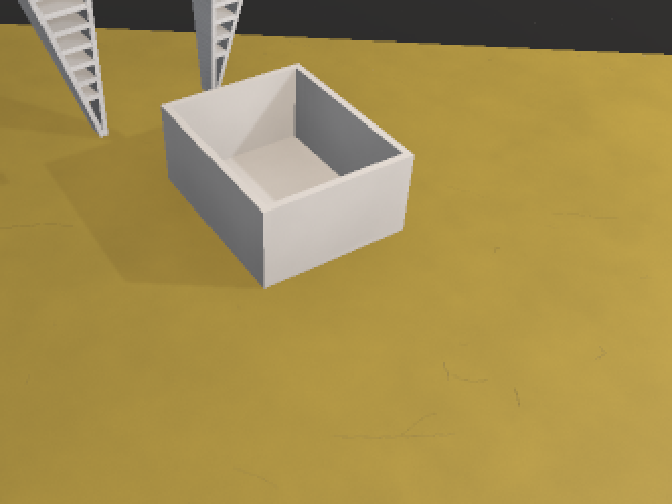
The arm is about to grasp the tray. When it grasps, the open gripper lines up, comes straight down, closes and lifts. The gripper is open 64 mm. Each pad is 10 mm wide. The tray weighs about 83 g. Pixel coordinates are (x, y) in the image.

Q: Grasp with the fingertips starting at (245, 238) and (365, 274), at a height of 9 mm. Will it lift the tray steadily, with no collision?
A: No
